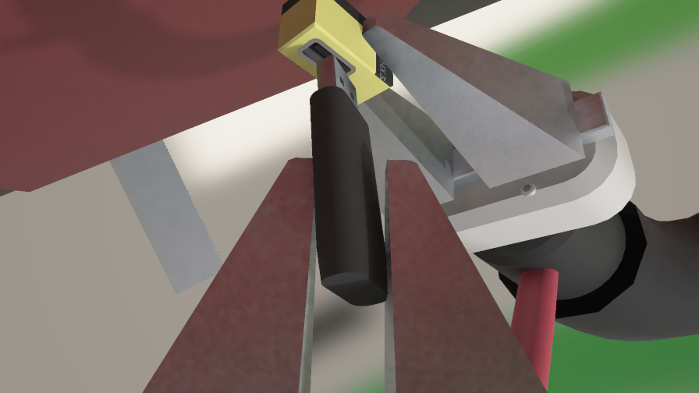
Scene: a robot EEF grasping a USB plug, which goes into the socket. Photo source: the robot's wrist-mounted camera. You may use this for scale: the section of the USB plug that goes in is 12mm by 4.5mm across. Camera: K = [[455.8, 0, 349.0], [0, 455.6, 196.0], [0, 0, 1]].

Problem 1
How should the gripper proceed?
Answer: Tilt the USB plug's back end 5° to the left and 7° away from the viewer, pivoting on its leading end. Roll it 17° anticlockwise, as seen from its back end. Shift the USB plug 2.4 mm to the left and 2.6 mm away from the viewer. Then guide it straight in.
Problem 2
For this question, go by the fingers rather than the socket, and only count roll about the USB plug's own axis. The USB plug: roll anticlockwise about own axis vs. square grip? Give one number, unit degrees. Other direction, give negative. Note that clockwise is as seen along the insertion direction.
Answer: 26
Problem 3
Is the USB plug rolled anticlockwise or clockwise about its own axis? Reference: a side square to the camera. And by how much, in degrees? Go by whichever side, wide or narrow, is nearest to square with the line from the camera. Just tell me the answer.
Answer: 23° anticlockwise
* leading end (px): (336, 75)
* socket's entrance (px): (327, 60)
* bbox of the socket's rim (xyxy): [301, 41, 352, 78]
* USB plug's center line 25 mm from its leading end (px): (344, 159)
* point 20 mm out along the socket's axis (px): (323, 128)
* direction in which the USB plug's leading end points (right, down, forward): [-0.08, -0.83, 0.55]
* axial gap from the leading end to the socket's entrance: 6.7 mm
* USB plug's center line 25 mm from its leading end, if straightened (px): (332, 167)
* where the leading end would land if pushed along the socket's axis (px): (337, 53)
